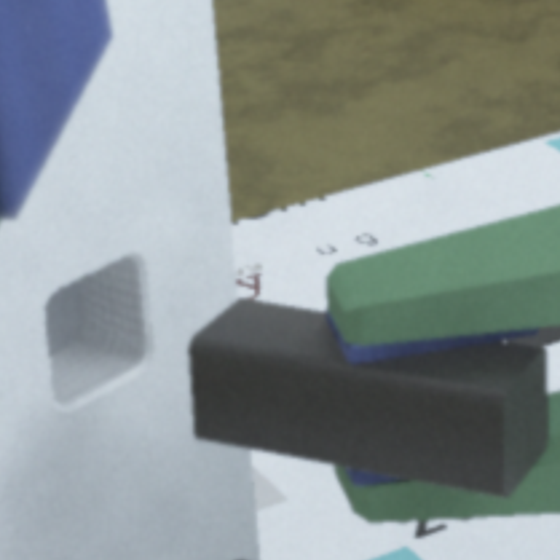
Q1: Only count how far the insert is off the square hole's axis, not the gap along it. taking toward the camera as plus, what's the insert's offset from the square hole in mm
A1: -1 mm
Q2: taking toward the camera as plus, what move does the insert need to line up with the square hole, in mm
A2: +1 mm
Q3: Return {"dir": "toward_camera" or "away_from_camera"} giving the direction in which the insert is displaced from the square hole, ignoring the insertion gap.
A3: {"dir": "away_from_camera"}
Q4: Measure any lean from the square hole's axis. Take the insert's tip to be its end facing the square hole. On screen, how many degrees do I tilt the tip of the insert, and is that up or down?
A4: 9°, up
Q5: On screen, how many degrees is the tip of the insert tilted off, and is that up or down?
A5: 9°, down
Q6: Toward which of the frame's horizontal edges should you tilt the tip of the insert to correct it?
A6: Toward the top edge
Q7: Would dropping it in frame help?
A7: Yes
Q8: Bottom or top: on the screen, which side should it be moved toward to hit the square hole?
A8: bottom
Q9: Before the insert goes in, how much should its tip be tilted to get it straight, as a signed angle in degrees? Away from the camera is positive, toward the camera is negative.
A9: +12°
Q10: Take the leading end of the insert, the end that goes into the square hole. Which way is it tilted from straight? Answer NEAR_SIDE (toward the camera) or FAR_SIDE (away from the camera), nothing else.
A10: NEAR_SIDE
